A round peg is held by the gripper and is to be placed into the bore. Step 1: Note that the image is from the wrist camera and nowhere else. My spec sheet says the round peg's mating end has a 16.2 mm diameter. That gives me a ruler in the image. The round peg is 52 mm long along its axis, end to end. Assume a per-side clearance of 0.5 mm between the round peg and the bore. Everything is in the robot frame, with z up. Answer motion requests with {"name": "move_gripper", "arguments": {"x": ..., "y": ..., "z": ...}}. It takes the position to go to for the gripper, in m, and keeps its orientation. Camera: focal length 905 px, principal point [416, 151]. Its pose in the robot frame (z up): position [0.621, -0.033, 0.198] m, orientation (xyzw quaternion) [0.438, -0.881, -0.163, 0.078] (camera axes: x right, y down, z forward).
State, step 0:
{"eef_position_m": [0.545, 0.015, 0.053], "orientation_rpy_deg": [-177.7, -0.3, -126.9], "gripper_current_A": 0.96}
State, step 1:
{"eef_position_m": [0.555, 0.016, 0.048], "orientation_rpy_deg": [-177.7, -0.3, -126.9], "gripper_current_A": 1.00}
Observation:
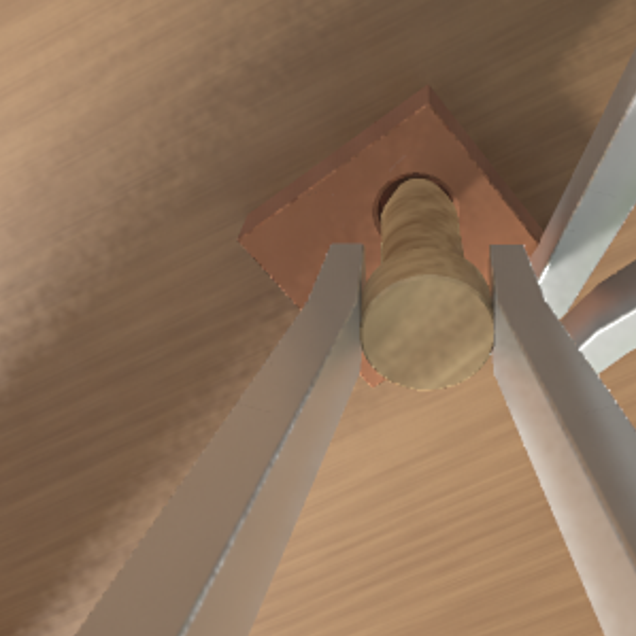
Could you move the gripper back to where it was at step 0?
{"name": "move_gripper", "arguments": {"x": 0.545, "y": 0.015, "z": 0.053}}
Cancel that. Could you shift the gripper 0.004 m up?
{"name": "move_gripper", "arguments": {"x": 0.555, "y": 0.016, "z": 0.052}}
